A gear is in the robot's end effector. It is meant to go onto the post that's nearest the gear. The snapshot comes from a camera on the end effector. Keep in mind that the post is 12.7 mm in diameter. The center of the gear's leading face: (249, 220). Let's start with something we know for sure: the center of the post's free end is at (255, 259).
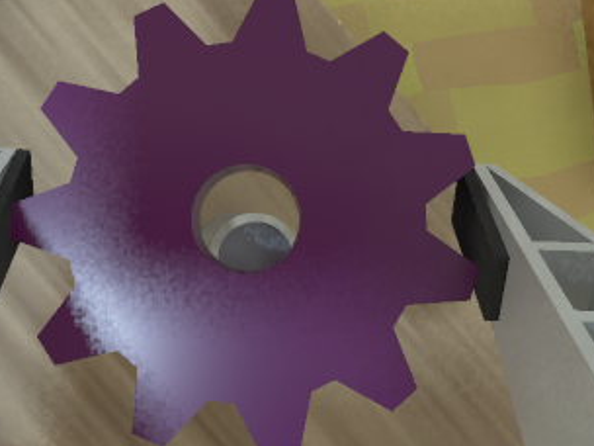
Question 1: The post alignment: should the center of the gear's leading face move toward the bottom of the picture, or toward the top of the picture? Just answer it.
Down

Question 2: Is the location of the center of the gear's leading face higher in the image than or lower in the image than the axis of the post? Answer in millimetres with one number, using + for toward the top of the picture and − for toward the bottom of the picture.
5

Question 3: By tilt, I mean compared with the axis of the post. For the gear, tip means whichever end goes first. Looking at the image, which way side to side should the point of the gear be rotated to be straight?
Left

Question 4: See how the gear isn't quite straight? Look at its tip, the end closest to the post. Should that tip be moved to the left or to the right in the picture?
Left
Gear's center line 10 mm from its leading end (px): (246, 219)
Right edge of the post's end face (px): (293, 259)
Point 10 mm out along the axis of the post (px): (263, 263)
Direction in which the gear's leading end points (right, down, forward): [0.00, 0.10, 0.99]

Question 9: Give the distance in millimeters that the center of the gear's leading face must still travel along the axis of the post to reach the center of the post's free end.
Hard to tell from nearly end-on: probably 0 to 8 mm. A look from the side would help.
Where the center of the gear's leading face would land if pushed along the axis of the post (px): (245, 220)
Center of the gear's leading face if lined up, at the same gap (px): (259, 261)
